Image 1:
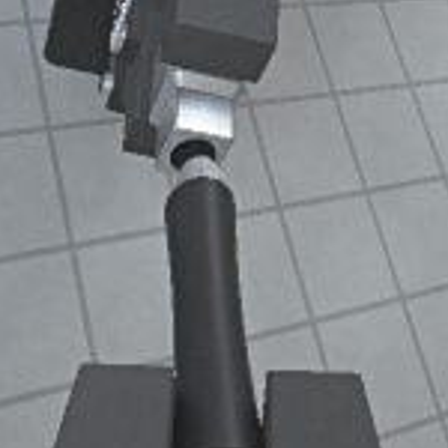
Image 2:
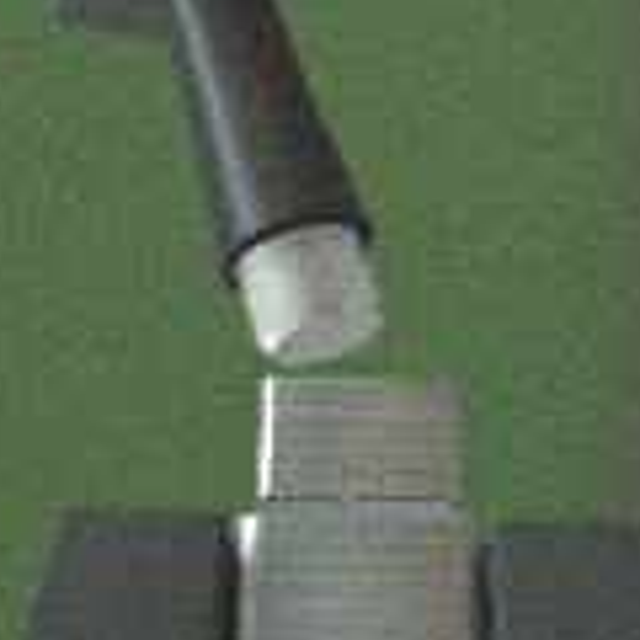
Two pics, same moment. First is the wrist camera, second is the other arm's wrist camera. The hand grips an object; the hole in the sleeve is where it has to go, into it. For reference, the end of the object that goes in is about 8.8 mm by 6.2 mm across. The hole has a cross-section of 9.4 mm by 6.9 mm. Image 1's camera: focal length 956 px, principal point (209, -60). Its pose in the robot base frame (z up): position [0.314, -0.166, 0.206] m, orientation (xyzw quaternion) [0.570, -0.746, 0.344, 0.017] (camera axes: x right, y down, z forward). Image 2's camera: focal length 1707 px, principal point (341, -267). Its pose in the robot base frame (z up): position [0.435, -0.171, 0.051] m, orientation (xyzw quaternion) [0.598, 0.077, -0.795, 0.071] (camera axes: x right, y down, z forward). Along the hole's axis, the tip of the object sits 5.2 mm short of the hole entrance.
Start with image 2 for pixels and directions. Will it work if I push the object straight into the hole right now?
No. Tilt the object's tail end 19° right, pivoting on its tip. Move the object 2.4 mm right. Then push it straight in.
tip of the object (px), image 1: (197, 177)
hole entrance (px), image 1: (193, 156)
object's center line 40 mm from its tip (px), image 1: (215, 419)
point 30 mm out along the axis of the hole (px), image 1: (181, 354)
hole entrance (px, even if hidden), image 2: (360, 411)
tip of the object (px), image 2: (325, 338)
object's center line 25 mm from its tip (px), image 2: (231, 53)
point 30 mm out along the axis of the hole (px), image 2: (365, 41)
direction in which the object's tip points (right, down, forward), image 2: [0.30, 0.63, -0.71]
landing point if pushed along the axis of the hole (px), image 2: (323, 412)
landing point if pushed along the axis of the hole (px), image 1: (198, 147)
